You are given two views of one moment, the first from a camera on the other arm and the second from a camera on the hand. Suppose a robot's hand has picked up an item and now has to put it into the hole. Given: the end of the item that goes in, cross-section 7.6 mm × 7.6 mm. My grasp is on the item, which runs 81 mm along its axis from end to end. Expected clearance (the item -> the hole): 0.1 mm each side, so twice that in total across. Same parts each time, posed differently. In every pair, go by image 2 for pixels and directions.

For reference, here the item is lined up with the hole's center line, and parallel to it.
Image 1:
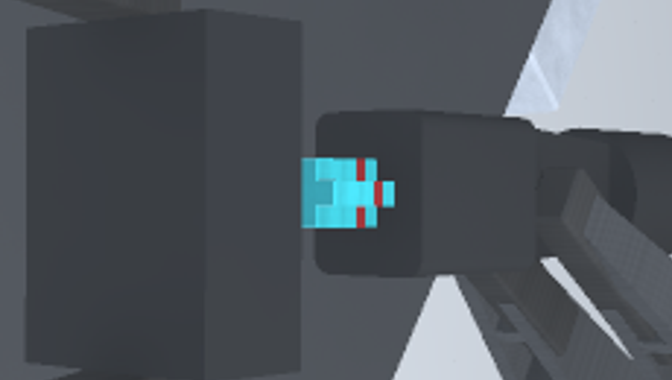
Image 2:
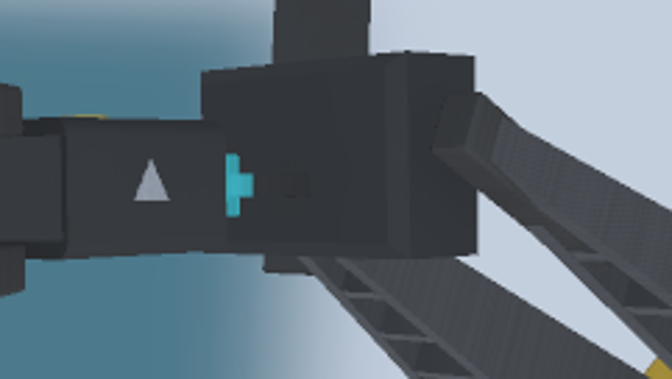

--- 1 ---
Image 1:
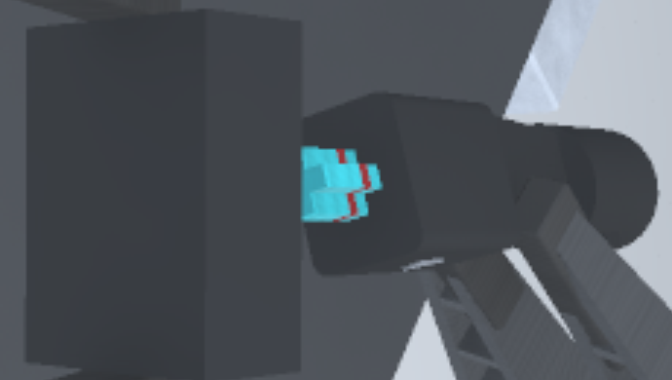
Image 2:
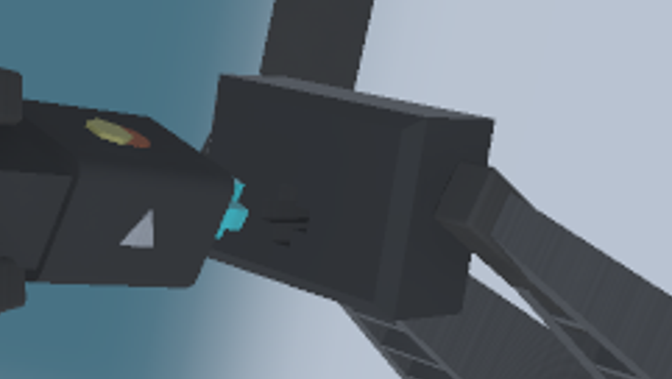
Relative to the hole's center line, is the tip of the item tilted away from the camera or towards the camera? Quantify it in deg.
Away, 1.3°
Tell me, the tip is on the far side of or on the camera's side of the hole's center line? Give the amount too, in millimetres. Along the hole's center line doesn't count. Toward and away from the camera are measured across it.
Far side, 1 mm
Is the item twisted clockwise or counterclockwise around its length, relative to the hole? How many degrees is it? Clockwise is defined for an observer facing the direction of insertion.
Clockwise, 15.3°
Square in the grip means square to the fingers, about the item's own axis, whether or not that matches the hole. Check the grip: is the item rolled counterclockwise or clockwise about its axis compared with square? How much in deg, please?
Clockwise, 28.0°
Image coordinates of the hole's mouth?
x=285, y=215
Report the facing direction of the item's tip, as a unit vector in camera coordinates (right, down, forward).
[0.76, 0.08, 0.65]

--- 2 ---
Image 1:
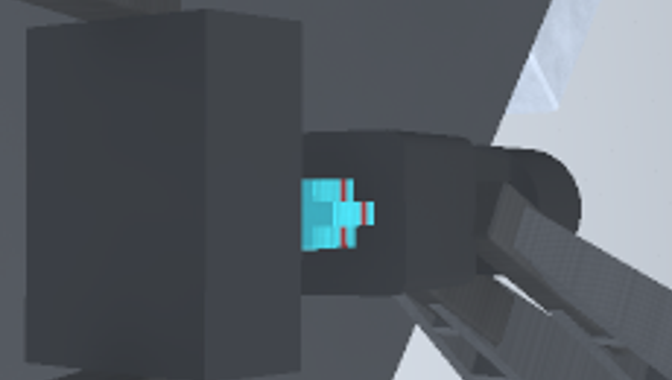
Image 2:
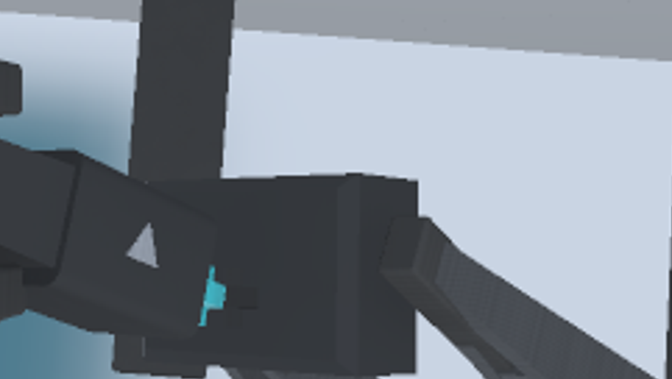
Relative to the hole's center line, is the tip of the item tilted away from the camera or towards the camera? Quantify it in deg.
0.0°
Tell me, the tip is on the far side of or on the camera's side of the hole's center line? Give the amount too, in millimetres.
Camera's side, 2 mm
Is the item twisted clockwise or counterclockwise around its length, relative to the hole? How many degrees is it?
Clockwise, 1.0°
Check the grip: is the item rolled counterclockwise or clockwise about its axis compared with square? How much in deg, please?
Clockwise, 0.1°
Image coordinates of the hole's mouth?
x=233, y=297
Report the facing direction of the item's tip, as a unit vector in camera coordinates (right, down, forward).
[0.68, 0.31, 0.67]
